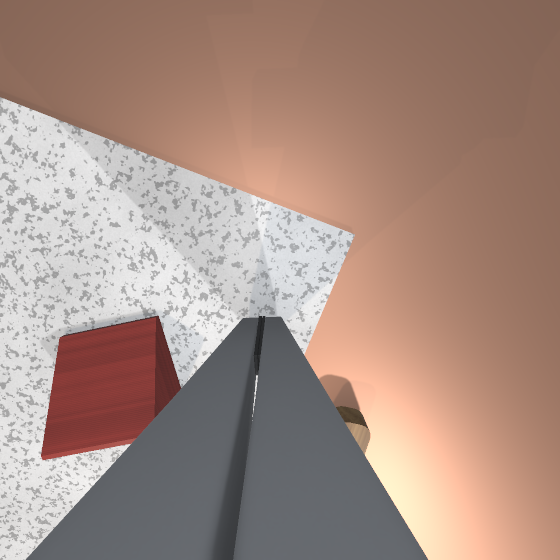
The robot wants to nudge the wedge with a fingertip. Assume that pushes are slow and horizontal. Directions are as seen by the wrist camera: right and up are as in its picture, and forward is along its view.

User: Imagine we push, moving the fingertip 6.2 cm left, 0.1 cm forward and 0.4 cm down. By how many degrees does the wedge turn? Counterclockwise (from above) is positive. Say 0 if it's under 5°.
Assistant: 33
